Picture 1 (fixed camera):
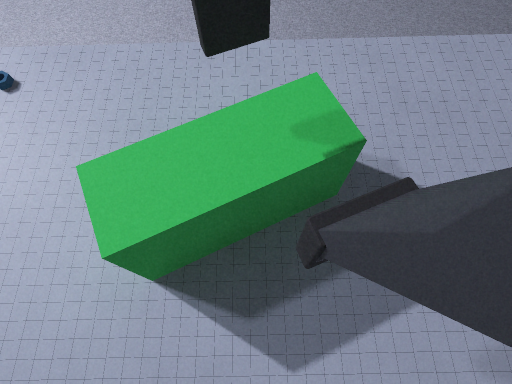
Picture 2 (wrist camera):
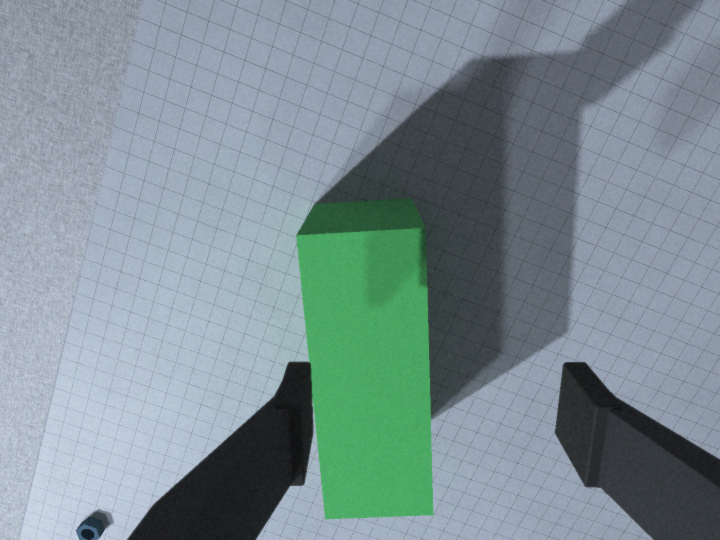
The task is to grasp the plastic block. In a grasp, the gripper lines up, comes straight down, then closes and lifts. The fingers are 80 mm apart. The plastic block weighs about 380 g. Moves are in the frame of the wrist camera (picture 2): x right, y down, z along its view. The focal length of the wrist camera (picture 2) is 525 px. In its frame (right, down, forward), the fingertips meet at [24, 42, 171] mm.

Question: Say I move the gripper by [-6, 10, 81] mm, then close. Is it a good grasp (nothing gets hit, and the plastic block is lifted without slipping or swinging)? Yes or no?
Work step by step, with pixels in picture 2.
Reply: Open fingertips: [315, 377] and [482, 377]
Their height above the table: 32 mm
Way in: clear.
The fingers overlap it by 35 mm from their tips.
Width at the pads: 50 mm
Once gripped, the pads press on it about 5° from head-on.
Weight: about 380 g
Center of mass: [370, 351], 15 mm horizontally from the middle of where it's gripped
The pads can hold that.
Answer: Yes
